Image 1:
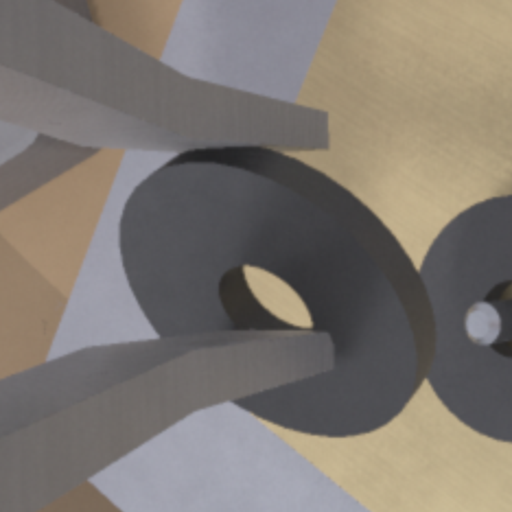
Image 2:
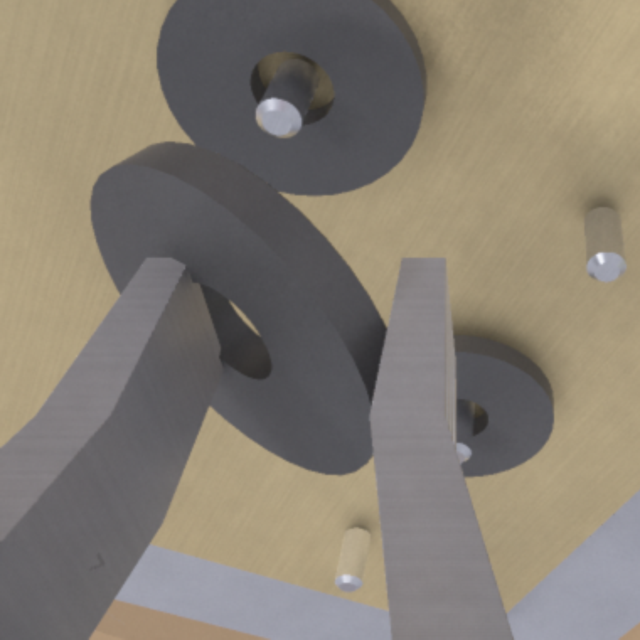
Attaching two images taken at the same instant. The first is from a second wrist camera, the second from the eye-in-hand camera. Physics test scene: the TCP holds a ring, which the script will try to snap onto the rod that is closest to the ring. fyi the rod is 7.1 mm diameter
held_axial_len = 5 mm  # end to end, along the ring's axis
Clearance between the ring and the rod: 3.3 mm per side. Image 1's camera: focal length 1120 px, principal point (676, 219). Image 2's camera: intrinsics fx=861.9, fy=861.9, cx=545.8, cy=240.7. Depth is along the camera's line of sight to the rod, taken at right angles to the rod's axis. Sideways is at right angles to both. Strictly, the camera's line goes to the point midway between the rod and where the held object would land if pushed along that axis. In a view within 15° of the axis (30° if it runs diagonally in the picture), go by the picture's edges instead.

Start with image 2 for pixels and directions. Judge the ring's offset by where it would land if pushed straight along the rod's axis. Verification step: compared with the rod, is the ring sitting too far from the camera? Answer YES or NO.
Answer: NO

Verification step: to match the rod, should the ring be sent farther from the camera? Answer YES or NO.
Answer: YES

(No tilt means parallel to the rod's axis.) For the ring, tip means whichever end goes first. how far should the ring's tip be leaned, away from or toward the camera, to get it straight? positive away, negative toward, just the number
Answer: +18°

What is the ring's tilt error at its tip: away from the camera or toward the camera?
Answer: The tip is off by 18° toward the camera.

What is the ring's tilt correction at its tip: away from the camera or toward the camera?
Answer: The tip needs 18° away from the camera.

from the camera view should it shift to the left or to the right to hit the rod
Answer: to the left

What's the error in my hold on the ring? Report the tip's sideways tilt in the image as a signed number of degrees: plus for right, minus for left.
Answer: 27°
